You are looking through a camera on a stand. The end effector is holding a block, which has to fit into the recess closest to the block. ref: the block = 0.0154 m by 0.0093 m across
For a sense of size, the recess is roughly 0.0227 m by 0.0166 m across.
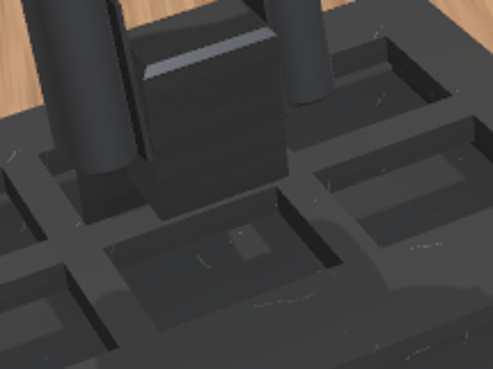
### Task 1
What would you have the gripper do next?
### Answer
It's lined up and straight, so guide it straight in.
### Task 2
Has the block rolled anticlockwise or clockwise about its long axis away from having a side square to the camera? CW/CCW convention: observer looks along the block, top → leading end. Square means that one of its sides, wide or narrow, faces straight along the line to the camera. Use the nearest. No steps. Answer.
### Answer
Anticlockwise
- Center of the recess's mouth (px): (220, 255)
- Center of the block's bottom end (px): (208, 182)
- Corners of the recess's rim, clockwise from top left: (101, 248), (276, 185), (343, 263), (160, 332)
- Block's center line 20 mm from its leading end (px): (191, 31)
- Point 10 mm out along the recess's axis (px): (213, 185)
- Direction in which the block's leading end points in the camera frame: [0.11, 0.85, 0.51]
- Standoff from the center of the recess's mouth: 10.1 mm
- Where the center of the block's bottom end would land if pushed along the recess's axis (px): (216, 253)
